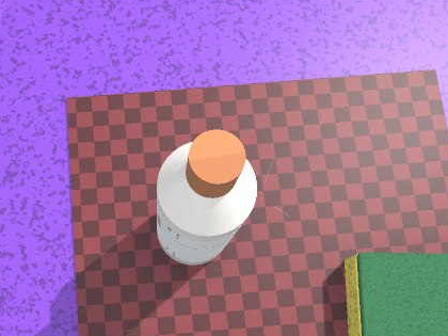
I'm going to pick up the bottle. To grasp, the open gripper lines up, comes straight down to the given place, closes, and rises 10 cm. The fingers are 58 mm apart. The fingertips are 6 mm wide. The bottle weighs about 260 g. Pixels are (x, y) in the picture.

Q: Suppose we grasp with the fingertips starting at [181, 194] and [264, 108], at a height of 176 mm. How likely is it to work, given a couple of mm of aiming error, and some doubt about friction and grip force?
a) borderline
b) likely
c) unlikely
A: c
